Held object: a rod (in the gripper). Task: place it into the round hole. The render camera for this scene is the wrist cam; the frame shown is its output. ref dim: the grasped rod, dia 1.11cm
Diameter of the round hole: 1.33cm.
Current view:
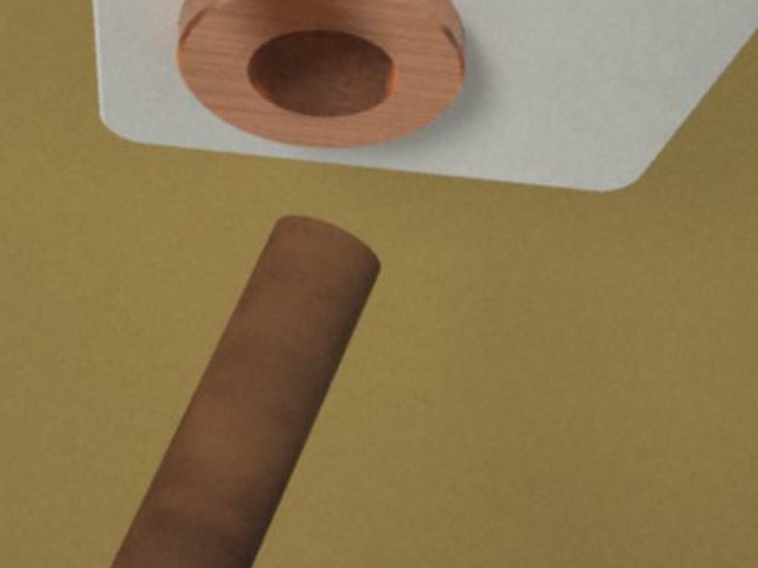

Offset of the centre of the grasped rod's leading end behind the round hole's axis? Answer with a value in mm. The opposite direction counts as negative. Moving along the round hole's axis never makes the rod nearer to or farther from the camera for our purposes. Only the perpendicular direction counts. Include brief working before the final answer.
Tip at [327, 248], round hole at [323, 76]
Gap along the axis ≈ 9.8 mm
Pushed straight in, it lands at [329, 159]
Its miss has a component of 83.1 px away from the viewer
Scale that way ≈ 5.8 px/mm
Offset = 83.1 / 5.8 = 14.3 mm
Answer: 14.3

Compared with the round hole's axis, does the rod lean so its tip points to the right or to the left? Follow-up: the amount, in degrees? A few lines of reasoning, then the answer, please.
Tip at [327, 248]
30 mm back along its center line: [197, 533]
If it were straight, that would be at [324, 555]
The difference has a component of 127.4 px to the left
At about 11.56 px/mm, that's 127.4 / 11.56 = 11.0 mm
Its back end leans asin(11.0 / 30) = 22° that way, so its tip points to the right
Answer: Right, 22°

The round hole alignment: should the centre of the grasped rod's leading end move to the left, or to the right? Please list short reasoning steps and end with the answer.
Tip at [327, 248], round hole at [323, 76]
Gap along the axis ≈ 9.8 mm
Pushed straight in, it lands at [329, 159]
Its miss has a component of 6.9 px to the right
Scale that way ≈ 10.69 px/mm
Offset = 6.9 / 10.69 = 0.6 mm
Answer: Left

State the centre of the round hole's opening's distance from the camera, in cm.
10.6 cm

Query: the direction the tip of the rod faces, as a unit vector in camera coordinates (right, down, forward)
[0.33, -0.87, 0.36]
